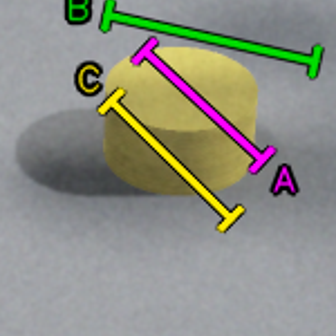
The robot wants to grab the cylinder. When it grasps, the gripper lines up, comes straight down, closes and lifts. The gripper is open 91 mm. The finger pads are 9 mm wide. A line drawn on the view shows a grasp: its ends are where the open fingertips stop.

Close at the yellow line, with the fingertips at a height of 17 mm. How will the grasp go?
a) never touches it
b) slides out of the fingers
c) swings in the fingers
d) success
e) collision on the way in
e
